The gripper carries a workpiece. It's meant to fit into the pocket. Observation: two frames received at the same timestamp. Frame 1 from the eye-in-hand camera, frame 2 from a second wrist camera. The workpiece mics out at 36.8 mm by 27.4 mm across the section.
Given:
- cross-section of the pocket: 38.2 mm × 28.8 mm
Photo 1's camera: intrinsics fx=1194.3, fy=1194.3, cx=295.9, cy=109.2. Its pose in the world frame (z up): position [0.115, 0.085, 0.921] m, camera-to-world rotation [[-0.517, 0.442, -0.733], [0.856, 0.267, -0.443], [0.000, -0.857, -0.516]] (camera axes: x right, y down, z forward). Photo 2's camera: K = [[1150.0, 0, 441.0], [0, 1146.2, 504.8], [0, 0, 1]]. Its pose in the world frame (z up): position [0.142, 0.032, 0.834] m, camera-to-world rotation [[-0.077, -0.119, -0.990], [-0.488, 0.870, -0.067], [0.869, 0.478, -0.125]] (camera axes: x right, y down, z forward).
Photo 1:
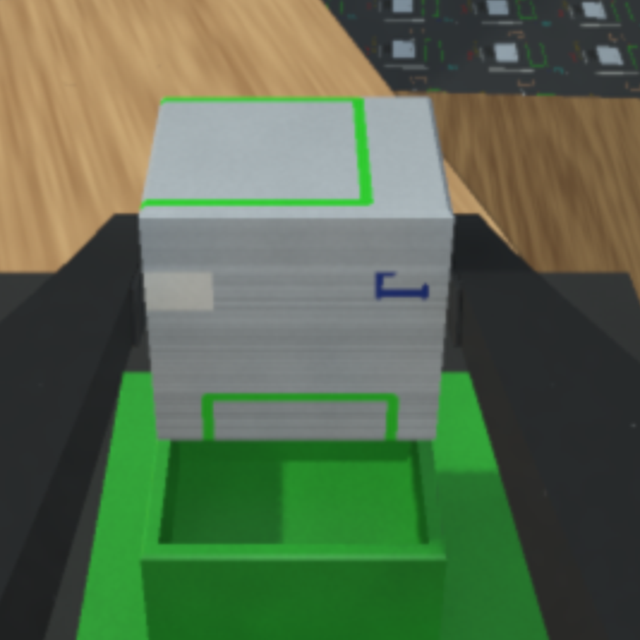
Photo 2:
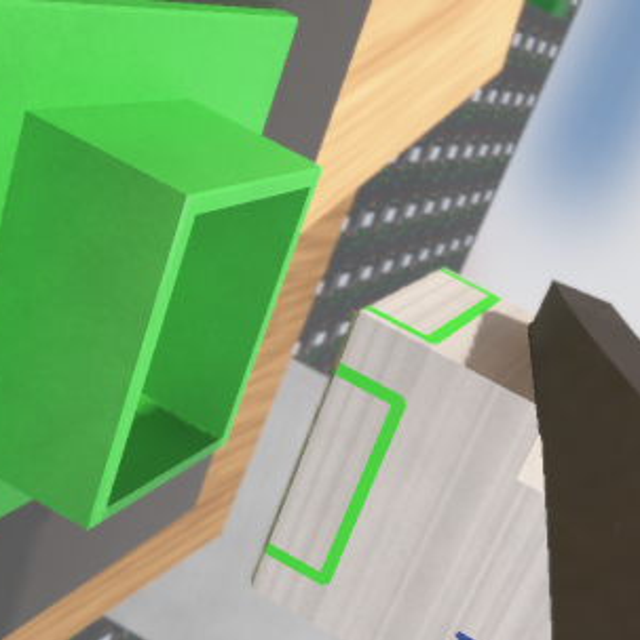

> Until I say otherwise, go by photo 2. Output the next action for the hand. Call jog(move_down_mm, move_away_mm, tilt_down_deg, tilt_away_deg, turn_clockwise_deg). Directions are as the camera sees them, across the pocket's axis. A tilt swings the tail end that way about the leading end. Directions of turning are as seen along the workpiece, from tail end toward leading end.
jog(-0.5, 0.1, 0, 0, 0)
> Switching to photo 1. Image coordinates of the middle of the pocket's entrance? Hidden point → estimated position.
[293, 465]
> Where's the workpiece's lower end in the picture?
[296, 370]
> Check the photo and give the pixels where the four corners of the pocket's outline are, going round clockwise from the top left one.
[175, 396], [412, 396], [429, 543], [158, 543]
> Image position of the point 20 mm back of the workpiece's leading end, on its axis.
[296, 259]
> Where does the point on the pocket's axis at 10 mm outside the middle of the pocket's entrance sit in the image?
[293, 417]
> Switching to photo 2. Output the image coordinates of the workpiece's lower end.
[345, 420]
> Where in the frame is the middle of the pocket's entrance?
[211, 343]
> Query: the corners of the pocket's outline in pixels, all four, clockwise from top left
[195, 214], [310, 186], [222, 437], [105, 508]
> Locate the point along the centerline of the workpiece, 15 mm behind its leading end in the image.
[453, 479]
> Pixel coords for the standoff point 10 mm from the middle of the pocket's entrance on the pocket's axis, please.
[280, 380]
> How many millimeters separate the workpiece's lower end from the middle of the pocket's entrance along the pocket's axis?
19 mm
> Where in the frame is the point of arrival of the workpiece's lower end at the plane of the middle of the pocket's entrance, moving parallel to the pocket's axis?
[208, 346]
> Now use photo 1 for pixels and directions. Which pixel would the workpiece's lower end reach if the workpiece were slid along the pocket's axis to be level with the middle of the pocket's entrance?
[296, 466]
